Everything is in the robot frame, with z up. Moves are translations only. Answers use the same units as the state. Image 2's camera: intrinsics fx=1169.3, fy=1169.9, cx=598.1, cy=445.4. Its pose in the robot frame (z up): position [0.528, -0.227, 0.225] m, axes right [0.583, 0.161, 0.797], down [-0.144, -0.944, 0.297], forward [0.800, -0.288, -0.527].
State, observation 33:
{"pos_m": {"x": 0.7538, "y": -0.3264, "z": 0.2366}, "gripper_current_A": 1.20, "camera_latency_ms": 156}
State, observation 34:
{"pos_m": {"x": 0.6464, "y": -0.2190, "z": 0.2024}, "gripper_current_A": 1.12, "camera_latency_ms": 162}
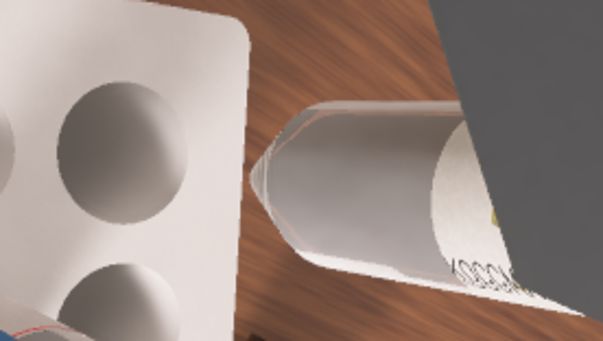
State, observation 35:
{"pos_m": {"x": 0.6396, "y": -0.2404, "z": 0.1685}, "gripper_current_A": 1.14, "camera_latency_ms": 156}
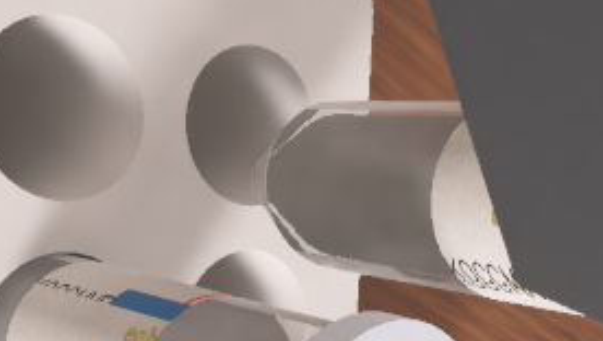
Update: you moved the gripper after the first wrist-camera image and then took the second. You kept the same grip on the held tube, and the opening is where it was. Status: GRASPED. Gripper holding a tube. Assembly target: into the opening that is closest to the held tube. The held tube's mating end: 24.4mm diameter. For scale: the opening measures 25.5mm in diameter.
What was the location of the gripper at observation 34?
{"x": 0.6464, "y": -0.2190, "z": 0.2024}
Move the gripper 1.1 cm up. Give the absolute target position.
{"x": 0.6396, "y": -0.2404, "z": 0.1795}
